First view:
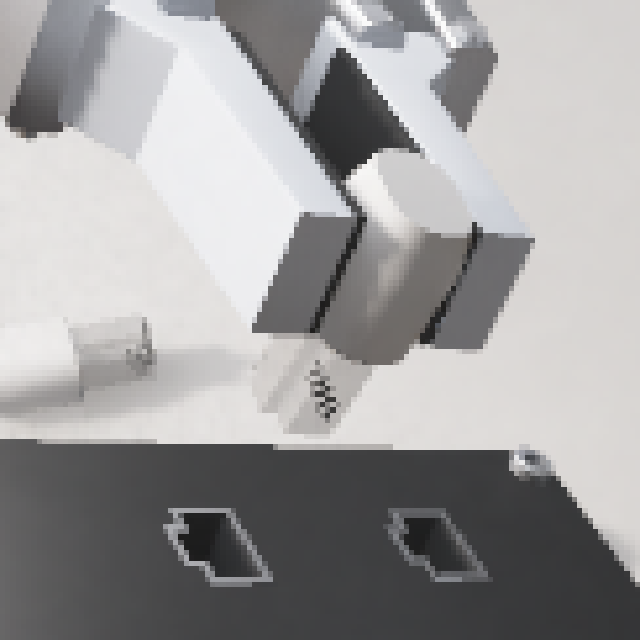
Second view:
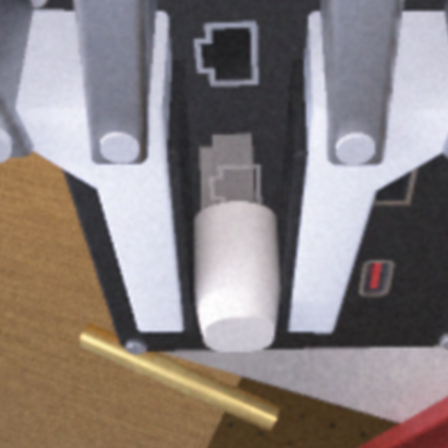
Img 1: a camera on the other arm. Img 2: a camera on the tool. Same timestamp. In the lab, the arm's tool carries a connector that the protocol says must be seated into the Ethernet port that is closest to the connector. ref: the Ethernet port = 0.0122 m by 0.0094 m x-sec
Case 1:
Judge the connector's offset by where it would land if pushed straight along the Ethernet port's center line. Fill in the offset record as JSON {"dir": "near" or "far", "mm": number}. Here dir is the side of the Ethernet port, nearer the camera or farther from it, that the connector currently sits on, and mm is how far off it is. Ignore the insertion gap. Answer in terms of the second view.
{"dir": "far", "mm": 1.0}

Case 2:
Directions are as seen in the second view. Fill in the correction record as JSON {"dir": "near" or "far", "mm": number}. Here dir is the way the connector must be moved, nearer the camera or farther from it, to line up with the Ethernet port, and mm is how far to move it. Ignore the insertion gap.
{"dir": "near", "mm": 1.0}

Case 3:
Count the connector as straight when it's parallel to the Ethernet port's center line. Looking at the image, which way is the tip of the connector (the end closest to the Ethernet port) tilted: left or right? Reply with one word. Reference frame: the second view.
left

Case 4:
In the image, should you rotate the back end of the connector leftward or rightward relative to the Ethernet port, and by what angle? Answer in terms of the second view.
Leftward, 3°

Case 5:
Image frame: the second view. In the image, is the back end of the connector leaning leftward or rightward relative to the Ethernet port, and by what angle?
Rightward, 3°

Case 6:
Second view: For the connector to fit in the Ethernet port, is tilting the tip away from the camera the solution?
Yes

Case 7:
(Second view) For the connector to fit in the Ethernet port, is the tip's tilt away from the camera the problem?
No

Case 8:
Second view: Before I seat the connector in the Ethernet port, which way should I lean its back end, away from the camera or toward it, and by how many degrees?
Toward the camera, by 8 degrees.
